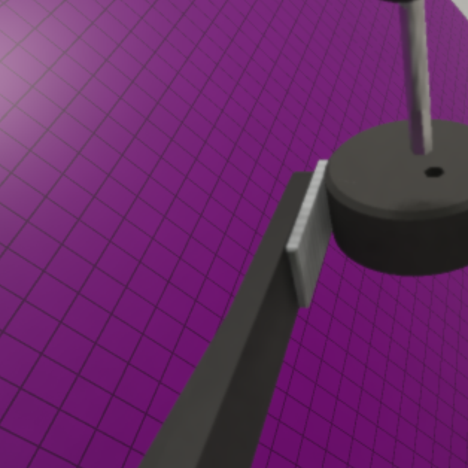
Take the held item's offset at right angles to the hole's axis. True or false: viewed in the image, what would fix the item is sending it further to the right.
True
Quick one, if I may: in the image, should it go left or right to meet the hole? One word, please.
right
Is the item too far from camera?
No
